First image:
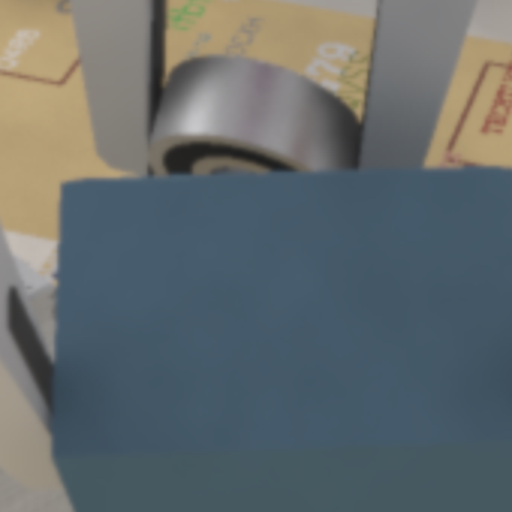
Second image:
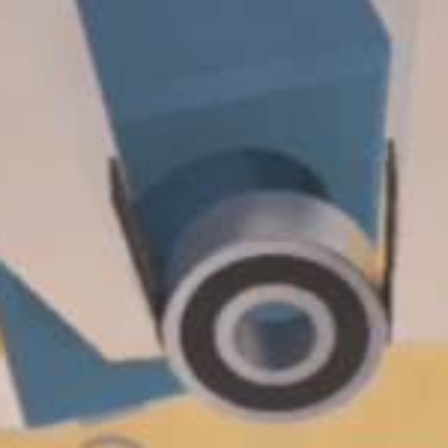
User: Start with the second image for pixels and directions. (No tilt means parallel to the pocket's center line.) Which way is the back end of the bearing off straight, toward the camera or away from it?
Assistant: Toward the camera, by 18°.
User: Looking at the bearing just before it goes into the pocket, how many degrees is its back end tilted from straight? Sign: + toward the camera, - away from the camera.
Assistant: +18°
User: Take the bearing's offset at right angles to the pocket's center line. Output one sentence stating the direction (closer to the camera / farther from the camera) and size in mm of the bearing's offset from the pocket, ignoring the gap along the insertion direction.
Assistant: The bearing is 2.2 mm closer to the camera.
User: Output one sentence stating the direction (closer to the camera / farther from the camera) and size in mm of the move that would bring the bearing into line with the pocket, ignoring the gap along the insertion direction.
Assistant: Move it 2.2 mm farther from the camera.
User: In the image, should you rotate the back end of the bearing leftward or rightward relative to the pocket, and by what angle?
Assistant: Rightward, 12°
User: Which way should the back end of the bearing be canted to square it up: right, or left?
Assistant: It should be canted right.
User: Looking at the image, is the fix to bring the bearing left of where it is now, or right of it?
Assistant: The fix is to bring it left.
